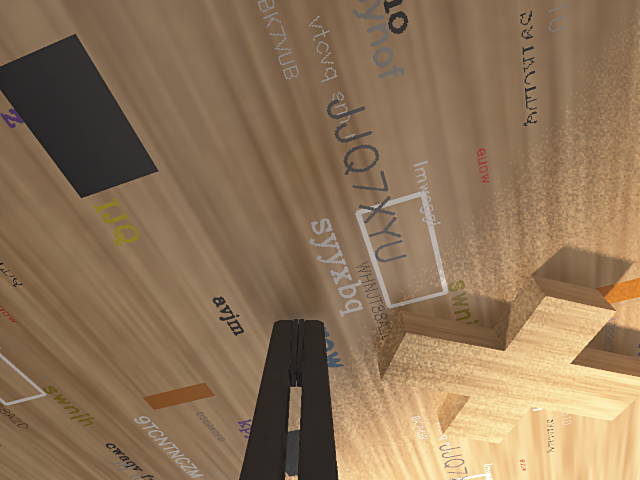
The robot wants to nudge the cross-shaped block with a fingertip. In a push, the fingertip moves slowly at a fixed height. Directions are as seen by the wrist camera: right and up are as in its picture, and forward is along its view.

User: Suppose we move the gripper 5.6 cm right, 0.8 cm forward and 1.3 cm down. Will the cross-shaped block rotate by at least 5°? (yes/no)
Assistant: no

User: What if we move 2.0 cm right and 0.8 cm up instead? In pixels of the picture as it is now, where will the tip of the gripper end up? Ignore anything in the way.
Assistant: [354, 304]
